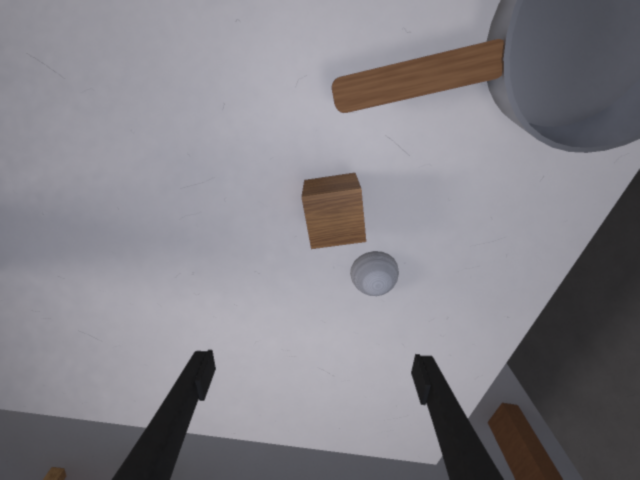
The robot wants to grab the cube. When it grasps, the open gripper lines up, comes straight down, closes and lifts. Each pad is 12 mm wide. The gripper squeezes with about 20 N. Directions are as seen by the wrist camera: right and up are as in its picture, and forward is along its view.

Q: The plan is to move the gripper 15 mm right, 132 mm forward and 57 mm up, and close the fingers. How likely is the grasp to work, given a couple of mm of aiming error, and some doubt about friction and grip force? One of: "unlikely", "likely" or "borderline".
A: unlikely

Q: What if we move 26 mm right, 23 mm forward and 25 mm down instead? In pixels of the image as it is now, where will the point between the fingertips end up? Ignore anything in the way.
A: [364, 391]

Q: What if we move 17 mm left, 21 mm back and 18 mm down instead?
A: [267, 431]
